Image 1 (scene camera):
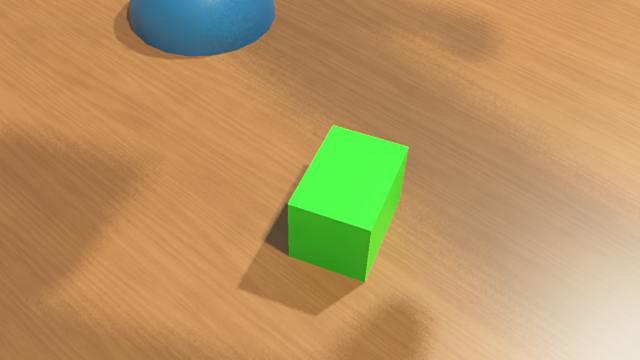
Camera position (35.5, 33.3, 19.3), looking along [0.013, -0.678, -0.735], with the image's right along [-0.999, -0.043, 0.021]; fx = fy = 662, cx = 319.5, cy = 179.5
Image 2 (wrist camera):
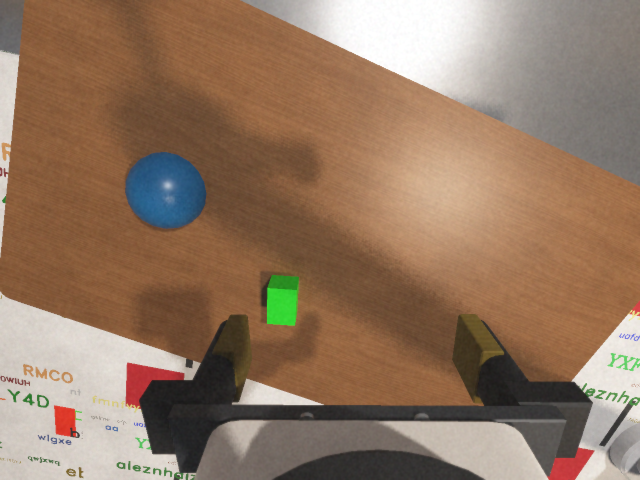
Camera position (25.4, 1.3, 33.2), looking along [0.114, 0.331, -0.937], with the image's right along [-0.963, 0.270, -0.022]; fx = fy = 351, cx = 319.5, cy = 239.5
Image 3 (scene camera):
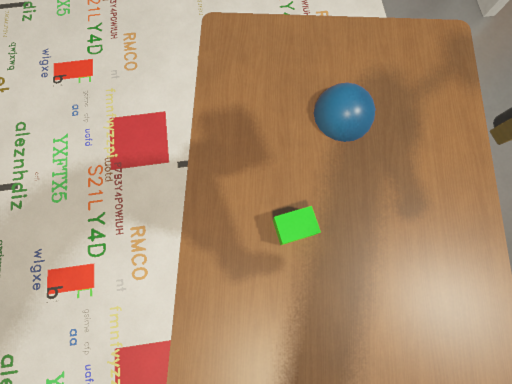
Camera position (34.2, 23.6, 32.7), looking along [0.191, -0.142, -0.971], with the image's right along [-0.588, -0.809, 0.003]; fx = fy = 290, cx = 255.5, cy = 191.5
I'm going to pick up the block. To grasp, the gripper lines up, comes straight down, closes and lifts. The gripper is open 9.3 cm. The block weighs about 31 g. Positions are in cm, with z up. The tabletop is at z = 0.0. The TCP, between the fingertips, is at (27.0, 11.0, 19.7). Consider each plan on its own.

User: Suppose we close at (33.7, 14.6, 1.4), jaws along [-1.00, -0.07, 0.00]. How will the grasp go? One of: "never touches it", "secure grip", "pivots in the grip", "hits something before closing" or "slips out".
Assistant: slips out

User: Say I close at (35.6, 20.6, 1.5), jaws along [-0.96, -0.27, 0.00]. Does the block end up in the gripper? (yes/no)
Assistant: no

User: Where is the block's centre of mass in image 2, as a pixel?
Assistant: (283, 299)

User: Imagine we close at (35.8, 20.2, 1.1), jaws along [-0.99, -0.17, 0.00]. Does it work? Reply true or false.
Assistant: false

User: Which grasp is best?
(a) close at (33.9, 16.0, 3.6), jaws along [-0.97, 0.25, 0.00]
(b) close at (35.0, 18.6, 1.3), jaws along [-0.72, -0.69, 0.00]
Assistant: (b)

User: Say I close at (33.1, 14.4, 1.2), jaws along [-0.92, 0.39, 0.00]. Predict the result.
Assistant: The fingers miss it, and close on air.
